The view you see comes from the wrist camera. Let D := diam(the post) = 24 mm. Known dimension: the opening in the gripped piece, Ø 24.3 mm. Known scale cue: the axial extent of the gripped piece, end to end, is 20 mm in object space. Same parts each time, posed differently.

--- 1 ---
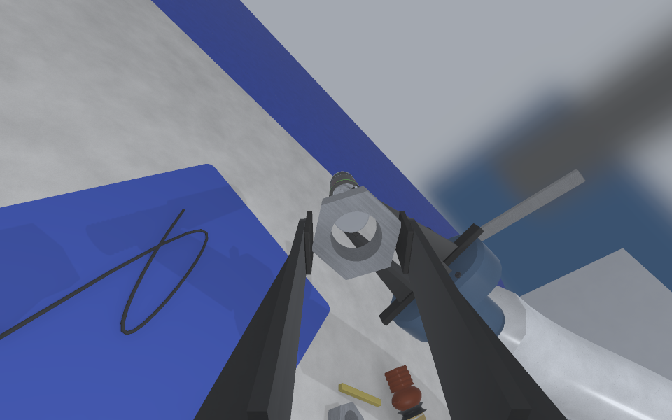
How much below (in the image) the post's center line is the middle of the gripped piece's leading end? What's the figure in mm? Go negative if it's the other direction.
0.0
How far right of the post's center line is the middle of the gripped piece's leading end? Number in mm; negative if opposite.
0.0
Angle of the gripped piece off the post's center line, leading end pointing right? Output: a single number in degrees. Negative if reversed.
0
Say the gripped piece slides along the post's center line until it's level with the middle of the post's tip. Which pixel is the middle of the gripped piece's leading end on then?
(350, 215)

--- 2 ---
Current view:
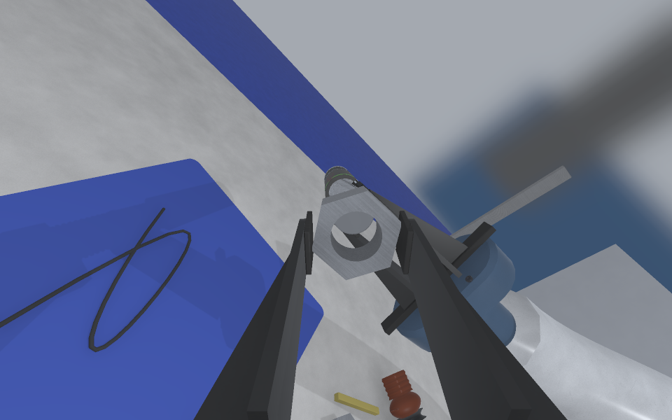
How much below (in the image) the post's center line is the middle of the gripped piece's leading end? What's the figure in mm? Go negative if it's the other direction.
+6.0
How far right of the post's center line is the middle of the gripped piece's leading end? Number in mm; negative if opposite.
0.0
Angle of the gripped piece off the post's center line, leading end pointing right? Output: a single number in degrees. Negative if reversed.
+2
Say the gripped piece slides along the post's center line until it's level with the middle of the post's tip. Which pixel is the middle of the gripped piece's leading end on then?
(353, 224)

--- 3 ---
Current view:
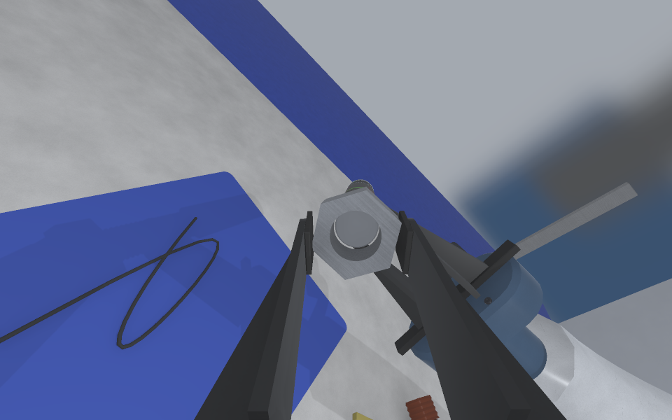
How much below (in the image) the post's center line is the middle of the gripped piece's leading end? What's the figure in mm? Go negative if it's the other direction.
+0.1
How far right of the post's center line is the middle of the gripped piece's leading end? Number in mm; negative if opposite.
0.0
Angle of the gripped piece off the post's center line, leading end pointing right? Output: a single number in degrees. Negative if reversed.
0
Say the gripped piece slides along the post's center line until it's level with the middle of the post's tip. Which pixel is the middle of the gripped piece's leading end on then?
(356, 227)

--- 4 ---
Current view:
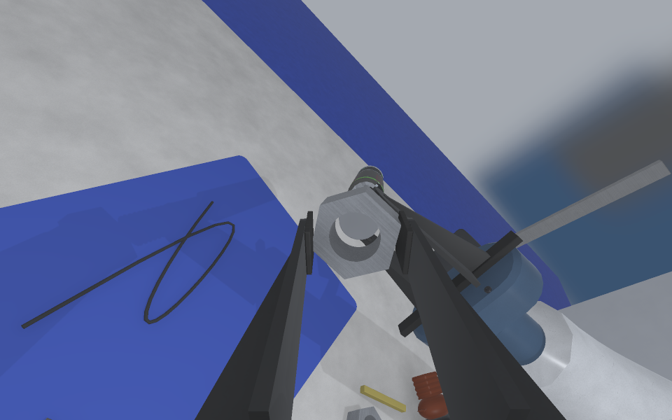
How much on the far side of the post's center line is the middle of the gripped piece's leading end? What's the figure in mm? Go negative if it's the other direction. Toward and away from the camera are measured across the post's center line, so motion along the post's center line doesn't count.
0.0
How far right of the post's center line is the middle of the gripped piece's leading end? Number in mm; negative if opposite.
0.0
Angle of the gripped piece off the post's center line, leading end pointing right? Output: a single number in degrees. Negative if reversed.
0
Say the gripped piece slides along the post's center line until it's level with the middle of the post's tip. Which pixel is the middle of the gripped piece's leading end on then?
(359, 220)

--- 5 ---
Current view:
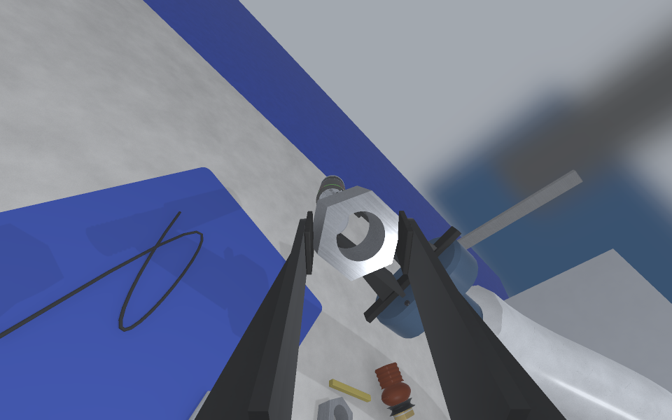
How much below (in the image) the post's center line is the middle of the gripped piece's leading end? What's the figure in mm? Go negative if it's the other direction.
-5.9
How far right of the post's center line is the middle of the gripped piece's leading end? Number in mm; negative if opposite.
+9.1
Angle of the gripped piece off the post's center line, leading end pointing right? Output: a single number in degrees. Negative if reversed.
-15
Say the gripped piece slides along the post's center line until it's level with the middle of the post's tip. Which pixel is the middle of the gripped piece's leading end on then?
(345, 210)
